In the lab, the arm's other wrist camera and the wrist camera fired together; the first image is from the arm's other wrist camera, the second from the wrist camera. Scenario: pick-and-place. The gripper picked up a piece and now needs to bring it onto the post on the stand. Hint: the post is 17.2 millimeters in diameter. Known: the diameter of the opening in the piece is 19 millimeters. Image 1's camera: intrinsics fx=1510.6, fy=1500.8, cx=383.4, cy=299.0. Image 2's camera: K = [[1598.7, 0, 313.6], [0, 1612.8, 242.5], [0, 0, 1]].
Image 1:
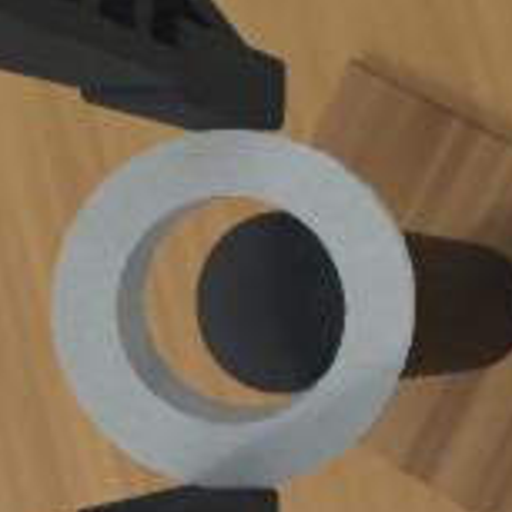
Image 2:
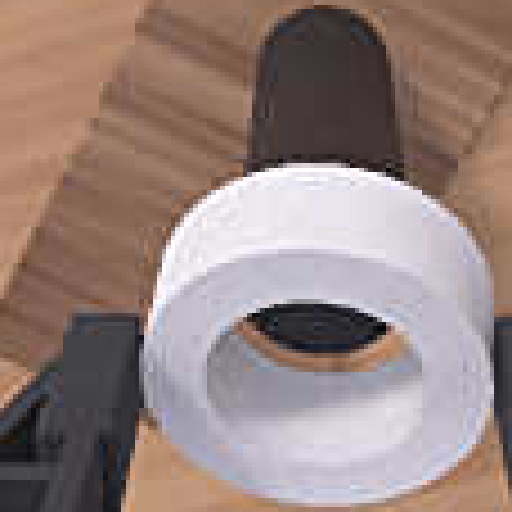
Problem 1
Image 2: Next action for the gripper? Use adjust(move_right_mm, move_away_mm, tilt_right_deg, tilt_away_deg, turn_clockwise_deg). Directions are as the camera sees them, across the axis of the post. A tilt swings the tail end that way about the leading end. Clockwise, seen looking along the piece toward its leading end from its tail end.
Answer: adjust(-0.1, 0.3, 5, -16, 0)
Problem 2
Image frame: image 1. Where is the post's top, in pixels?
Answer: [278, 302]
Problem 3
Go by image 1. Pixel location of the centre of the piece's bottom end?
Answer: [249, 300]
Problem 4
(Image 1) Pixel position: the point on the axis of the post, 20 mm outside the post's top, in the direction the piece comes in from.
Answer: [180, 300]
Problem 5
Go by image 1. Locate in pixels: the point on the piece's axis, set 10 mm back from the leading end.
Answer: [232, 309]
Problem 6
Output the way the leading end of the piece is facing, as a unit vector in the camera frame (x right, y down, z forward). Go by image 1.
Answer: [0.05, -0.07, 1.00]
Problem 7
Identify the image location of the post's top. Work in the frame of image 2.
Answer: [324, 273]
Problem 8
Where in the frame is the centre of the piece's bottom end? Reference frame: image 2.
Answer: [325, 297]
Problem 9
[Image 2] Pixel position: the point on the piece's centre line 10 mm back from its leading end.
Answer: [316, 376]
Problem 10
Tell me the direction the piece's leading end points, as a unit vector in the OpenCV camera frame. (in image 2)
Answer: [0.08, -0.64, 0.77]
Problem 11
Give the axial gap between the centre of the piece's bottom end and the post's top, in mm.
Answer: 5.9 mm
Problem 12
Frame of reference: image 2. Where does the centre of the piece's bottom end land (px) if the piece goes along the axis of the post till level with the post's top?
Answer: [325, 269]
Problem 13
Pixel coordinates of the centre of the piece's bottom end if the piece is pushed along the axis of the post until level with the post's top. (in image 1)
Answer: [275, 301]
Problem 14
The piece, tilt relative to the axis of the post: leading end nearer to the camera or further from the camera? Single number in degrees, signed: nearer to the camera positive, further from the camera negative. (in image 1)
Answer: -16.5
